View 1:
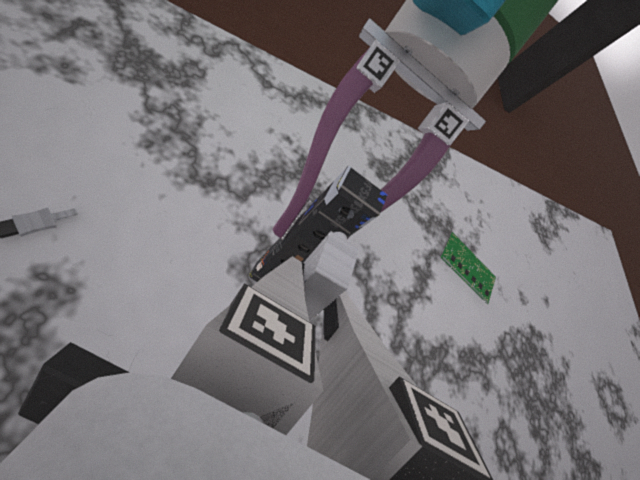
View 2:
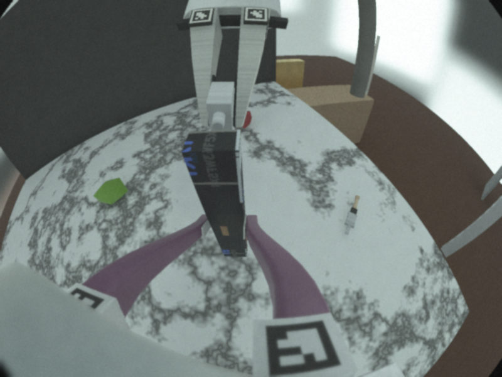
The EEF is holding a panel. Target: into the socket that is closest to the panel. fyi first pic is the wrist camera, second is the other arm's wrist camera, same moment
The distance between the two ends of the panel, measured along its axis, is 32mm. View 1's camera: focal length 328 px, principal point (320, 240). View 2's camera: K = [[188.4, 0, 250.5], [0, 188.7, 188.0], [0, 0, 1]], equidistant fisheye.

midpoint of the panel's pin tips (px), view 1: (324, 253)
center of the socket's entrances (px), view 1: (331, 224)
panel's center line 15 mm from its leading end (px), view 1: (315, 276)
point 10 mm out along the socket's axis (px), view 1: (324, 239)
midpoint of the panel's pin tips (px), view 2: (219, 142)
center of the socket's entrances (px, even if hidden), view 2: (221, 163)
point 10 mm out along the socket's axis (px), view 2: (222, 151)
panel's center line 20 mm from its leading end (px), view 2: (222, 119)
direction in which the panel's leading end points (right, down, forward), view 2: [-0.01, 0.91, -0.42]
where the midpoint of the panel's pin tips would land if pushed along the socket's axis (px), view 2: (215, 162)
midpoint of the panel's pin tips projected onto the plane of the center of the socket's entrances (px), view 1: (337, 227)

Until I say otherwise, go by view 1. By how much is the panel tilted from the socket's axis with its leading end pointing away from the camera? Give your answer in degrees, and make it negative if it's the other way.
+11.9

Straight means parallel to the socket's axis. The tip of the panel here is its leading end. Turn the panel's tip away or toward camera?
toward

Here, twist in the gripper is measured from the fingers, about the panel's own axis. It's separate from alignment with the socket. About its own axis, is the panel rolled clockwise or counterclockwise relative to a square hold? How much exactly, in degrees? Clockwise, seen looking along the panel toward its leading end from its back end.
1.3° counterclockwise

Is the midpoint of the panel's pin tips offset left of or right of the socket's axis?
right

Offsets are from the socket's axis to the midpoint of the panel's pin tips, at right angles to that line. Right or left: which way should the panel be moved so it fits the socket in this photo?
left

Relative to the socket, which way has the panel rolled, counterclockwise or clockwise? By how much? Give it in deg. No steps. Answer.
3.8° counterclockwise

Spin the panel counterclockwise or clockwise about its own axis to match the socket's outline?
clockwise
